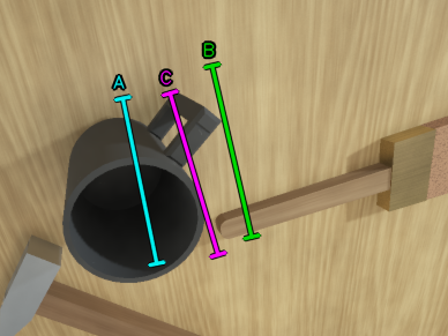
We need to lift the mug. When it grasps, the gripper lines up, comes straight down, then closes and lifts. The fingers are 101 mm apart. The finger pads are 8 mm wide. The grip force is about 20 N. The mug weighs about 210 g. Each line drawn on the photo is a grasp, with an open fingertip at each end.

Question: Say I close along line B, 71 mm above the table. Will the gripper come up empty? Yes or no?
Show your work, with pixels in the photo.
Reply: Open fingertips: (212, 65) and (251, 236)
Way in: clear.
The fingers overlap it by 8 mm from their tips.
They only catch its edge, so the first finger pushes it aside.
Answer: Yes
